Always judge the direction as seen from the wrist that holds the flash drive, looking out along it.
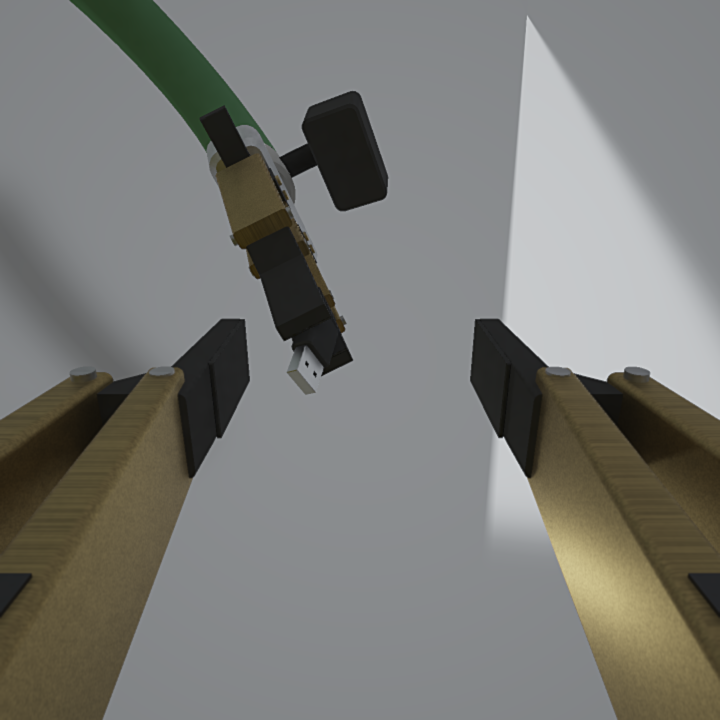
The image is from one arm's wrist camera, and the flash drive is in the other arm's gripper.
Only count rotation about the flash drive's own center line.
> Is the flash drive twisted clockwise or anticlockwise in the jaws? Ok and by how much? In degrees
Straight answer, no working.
Clockwise, 7.8°

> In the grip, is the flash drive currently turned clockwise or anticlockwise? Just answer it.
Clockwise
